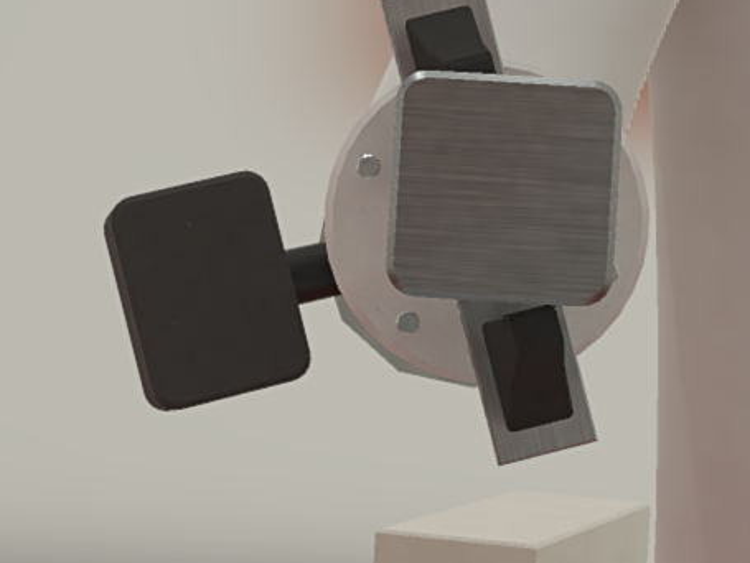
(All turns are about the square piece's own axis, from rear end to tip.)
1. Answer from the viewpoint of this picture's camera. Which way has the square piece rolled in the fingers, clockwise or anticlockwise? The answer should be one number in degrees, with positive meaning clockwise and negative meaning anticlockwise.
18
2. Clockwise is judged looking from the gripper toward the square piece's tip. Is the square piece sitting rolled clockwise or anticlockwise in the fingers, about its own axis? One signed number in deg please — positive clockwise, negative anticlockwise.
-18
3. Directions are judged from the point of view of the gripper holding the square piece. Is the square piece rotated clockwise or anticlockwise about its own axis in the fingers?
anticlockwise
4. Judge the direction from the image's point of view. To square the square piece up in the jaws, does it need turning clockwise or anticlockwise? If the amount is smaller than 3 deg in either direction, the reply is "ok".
anticlockwise
